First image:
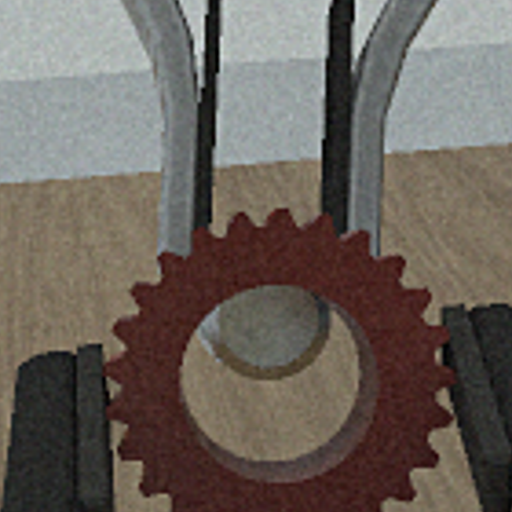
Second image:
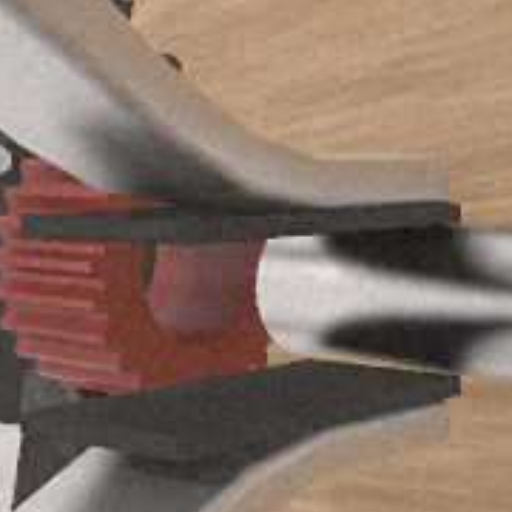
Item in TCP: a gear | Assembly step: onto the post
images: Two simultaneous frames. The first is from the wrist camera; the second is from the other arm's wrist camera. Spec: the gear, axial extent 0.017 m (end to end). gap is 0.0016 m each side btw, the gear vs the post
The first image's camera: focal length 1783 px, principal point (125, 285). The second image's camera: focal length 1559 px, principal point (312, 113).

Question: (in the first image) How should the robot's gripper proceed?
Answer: Shift the gear 4.6 mm toward the top of the picture. Then slide it straight on.
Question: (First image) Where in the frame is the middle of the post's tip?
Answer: (268, 317)
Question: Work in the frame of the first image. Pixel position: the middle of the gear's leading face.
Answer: (270, 372)
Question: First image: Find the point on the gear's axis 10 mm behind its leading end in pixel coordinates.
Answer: (275, 379)
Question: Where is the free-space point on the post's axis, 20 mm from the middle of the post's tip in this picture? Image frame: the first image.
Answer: (277, 322)
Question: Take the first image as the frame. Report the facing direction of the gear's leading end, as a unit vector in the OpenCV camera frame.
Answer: [0.04, -0.01, 1.00]
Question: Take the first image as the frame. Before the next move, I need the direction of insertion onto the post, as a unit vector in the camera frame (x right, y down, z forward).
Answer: [0.04, -0.01, 1.00]
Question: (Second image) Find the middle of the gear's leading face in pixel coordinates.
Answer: (203, 263)
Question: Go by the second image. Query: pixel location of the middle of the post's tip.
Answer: (296, 280)
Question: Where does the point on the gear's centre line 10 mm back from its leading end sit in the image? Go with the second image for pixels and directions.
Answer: (139, 258)
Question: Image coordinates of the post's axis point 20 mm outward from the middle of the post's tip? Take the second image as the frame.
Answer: (152, 268)
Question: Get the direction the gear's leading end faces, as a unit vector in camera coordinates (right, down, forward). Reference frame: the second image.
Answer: [0.73, -0.01, -0.69]
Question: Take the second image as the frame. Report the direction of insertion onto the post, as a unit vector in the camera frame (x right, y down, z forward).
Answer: [0.73, -0.01, -0.69]
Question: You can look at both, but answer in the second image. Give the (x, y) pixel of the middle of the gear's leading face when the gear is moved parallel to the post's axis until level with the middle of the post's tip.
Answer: (330, 273)
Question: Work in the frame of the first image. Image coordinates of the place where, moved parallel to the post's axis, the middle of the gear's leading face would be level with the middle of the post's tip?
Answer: (262, 363)
